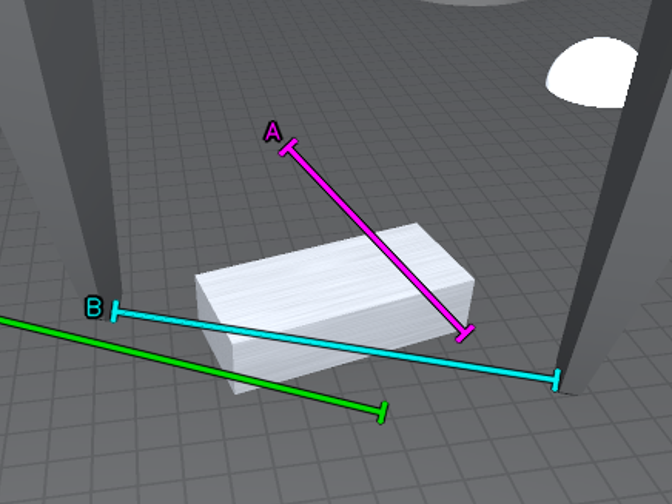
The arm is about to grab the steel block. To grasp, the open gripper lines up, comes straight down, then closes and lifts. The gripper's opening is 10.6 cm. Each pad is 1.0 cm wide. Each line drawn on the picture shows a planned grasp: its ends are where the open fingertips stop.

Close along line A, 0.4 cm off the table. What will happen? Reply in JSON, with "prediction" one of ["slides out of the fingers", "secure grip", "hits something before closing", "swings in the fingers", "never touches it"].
{"prediction": "slides out of the fingers"}
